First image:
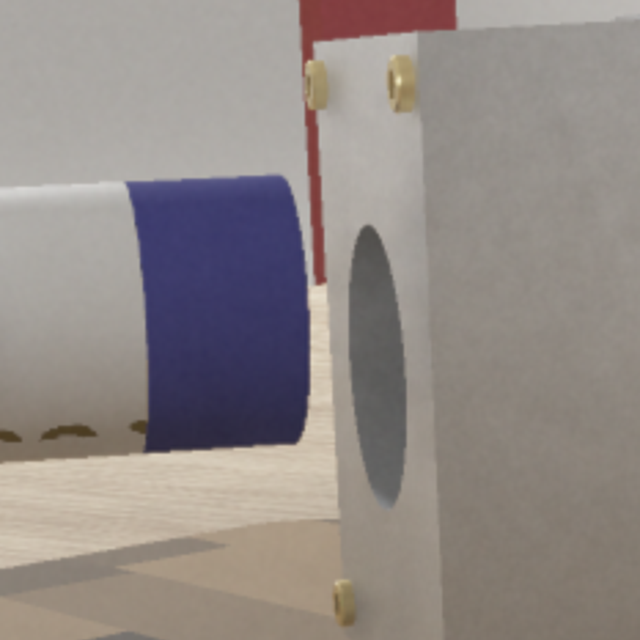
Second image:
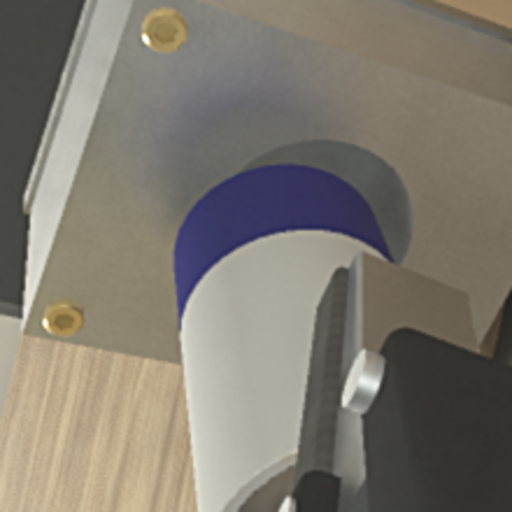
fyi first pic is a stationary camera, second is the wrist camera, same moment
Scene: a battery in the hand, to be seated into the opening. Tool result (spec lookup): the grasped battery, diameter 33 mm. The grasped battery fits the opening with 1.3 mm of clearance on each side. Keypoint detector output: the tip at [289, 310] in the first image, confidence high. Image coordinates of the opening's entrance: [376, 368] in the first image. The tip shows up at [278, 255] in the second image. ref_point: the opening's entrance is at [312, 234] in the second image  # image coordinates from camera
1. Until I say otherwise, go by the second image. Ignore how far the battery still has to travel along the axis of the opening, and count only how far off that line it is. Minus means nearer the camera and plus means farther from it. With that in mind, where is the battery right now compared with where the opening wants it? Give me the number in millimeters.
-4.9 mm
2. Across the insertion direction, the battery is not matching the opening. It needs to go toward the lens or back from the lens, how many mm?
Back from the lens, 4.9 mm.
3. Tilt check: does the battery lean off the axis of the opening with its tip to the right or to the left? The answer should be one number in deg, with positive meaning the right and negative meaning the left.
0.9
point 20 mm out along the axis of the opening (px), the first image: [218, 380]
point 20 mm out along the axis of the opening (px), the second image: [335, 300]
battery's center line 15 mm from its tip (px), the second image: [292, 309]
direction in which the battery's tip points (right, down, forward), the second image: [-0.22, -0.52, 0.82]
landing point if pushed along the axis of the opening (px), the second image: [269, 221]
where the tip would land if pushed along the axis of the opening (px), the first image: [373, 304]
